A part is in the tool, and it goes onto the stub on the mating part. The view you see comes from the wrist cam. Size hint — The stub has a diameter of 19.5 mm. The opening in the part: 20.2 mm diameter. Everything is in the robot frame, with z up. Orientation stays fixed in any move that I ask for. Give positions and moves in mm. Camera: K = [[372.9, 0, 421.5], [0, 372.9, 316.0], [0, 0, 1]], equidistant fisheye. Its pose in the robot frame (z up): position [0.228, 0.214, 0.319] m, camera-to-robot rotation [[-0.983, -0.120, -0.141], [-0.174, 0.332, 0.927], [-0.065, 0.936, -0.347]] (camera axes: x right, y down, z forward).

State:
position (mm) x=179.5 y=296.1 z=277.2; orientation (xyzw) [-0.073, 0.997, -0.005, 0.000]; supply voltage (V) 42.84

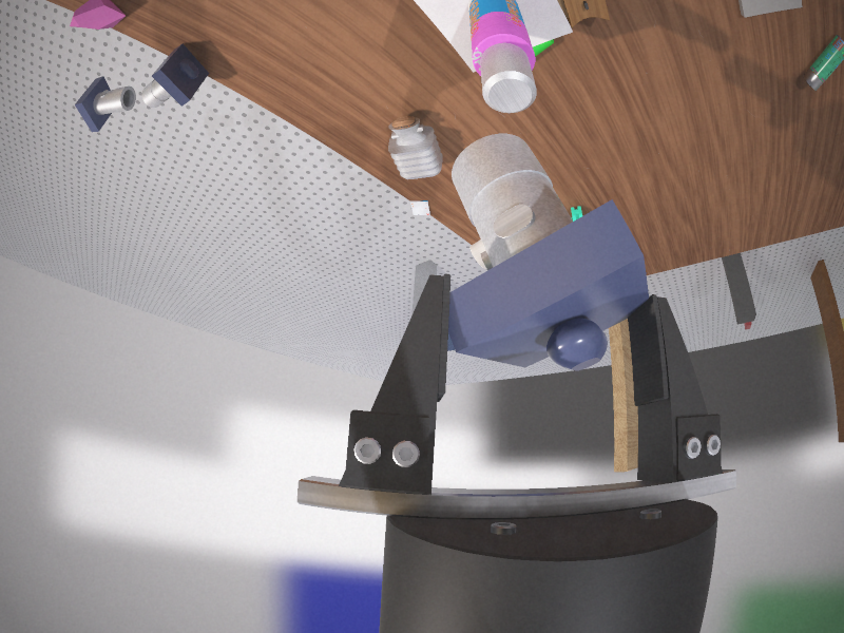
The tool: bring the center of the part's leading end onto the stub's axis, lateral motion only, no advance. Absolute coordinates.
x=176.1 y=281.3 z=277.2
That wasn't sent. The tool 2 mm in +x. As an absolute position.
x=181.5 y=296.1 z=277.2
